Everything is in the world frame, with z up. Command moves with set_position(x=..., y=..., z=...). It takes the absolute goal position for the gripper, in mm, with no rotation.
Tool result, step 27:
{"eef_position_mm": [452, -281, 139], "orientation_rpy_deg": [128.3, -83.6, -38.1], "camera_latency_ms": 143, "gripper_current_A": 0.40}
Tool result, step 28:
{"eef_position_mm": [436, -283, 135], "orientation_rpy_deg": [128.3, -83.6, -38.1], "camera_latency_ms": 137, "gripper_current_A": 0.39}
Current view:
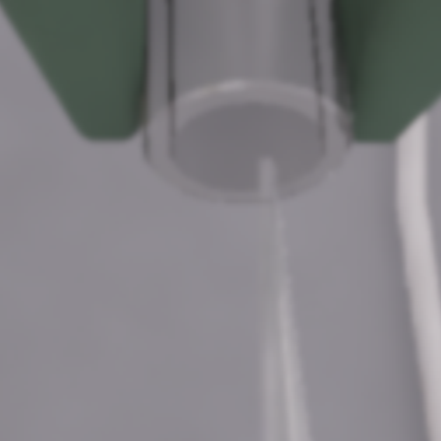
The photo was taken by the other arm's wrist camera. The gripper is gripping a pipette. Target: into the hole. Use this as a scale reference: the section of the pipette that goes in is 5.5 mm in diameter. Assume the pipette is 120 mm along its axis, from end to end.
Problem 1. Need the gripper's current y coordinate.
-283 mm
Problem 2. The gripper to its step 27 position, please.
set_position(x=452, y=-281, z=139)
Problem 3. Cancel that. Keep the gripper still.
set_position(x=436, y=-283, z=135)
